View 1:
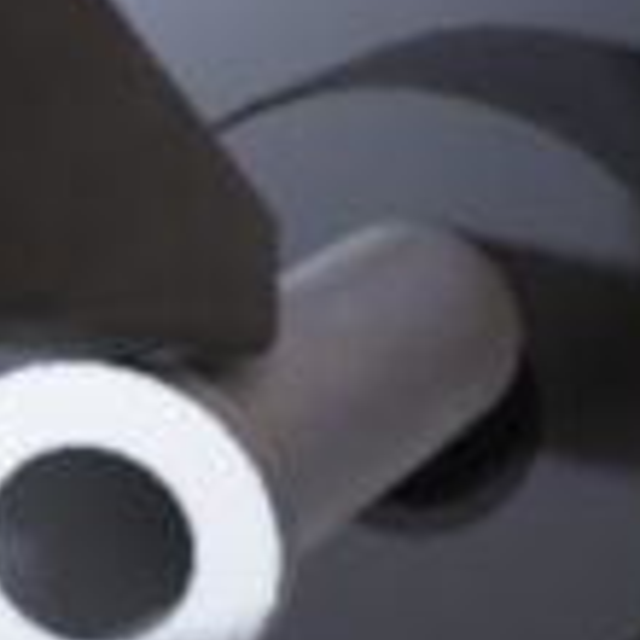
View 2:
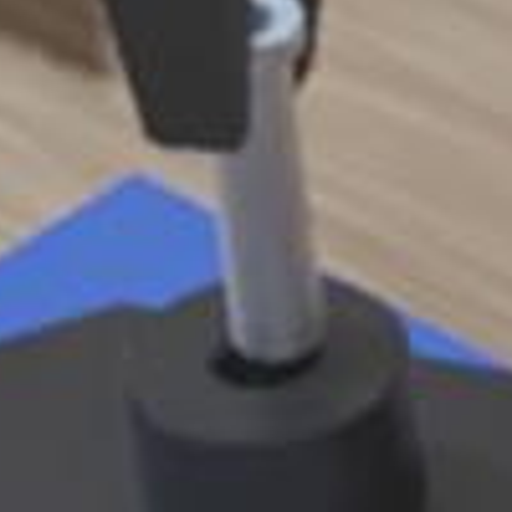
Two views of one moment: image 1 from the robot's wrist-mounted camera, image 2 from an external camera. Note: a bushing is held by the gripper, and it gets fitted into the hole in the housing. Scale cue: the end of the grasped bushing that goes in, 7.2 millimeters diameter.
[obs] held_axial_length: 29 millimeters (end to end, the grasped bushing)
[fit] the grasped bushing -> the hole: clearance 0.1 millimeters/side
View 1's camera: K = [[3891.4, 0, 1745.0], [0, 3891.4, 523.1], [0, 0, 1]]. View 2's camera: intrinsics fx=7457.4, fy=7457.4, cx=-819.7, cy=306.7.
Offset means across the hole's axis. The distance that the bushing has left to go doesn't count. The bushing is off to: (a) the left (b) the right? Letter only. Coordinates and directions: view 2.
b

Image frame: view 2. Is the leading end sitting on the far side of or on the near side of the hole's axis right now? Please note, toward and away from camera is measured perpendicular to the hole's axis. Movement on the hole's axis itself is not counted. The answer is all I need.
Far side

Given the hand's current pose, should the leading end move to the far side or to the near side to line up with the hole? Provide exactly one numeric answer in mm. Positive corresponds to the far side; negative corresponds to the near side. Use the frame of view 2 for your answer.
-2.4
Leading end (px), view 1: (412, 328)
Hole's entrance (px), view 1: (407, 408)
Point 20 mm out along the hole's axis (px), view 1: (210, 558)
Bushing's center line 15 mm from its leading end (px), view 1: (267, 426)
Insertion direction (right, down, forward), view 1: [-0.04, -0.25, 0.97]
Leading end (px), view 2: (280, 332)
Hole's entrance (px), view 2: (263, 354)
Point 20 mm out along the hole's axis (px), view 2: (235, 145)
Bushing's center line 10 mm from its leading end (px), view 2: (265, 228)
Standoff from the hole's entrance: 0.2 mm
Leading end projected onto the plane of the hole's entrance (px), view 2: (280, 334)
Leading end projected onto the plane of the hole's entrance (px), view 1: (413, 327)
